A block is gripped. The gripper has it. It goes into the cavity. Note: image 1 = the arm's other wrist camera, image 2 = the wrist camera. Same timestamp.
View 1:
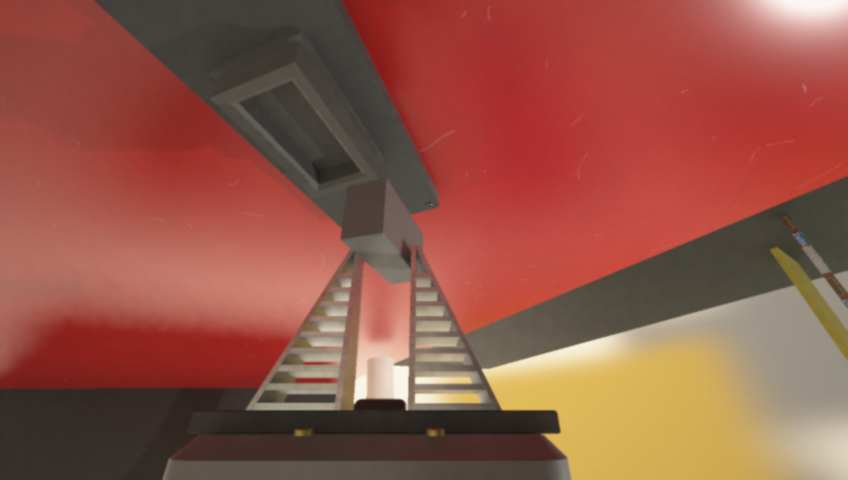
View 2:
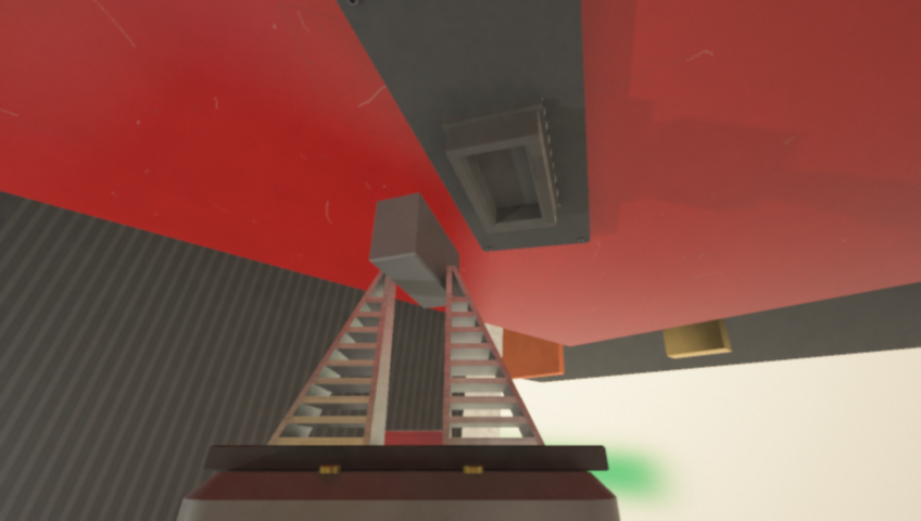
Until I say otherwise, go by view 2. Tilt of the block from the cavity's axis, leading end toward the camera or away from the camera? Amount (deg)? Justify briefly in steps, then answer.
If it were straight, the block would be seen about 60° from end-on
It's seen about 57° from end-on
Its tail end leans 60 - 57 = 3° toward the camera, so its leading end points away from the camera
=> away, 3°
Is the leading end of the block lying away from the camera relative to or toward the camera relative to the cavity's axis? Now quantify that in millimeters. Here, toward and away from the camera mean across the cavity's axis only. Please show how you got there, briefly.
View 2: leading end at [423, 229], cavity at [507, 193]
View 1: leading end at [389, 211], cavity at [307, 144]
Let g be the gap along the axis, d the offset away from view 2's camera, and s the offset to the right in view 2
s ≈ -33.0 mm
In view 2 it looks 13.2 mm out along the axis: 0.8 g + 0.6 d + 0.08 s = 13.2
In view 1 it looks 18.9 mm out along the axis: 0.7 g - 0.66 d + 0.25 s = 18.9
Solving: g = 28.2 mm, d = -11.2 mm
=> toward, 11.2 mm
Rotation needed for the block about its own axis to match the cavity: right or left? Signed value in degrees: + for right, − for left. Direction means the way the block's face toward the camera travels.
-1
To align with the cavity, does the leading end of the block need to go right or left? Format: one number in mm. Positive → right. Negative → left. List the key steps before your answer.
Leading end at [423, 229], cavity at [507, 193]
Gap along the axis ≈ 28.2 mm
Pushed straight in, it lands at [431, 170]
Its miss has a component of 77.7 px left
Scale that way ≈ 2.35 px/mm
Offset = 77.7 / 2.35 = 33.1 mm
=> 33.1
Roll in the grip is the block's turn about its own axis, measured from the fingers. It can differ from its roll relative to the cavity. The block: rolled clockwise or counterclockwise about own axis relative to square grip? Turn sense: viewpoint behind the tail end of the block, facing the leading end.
counterclockwise
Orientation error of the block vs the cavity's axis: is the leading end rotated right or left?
left
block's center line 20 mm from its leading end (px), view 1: [387, 255]
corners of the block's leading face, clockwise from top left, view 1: [350, 185], [385, 177], [421, 232], [393, 237]
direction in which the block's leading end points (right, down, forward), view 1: [0.00, -0.88, 0.47]
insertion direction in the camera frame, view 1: [-0.08, -0.86, 0.51]
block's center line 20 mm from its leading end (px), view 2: [420, 277]
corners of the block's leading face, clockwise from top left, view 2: [379, 200], [418, 192], [457, 252], [426, 257]
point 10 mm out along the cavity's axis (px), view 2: [507, 212]
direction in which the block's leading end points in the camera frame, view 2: [0.00, -0.88, 0.47]
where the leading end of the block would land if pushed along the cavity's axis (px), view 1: [388, 161]
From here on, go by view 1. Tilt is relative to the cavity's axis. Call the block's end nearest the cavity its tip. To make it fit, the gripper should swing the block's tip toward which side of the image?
Left
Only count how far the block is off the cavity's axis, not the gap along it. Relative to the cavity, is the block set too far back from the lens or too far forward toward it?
Too far back from the lens, 4.5 mm.
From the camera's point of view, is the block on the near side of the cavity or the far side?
The far side.
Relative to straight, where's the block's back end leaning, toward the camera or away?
It's leaning away from the camera.
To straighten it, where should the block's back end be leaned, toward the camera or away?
It should be leaned toward the camera.
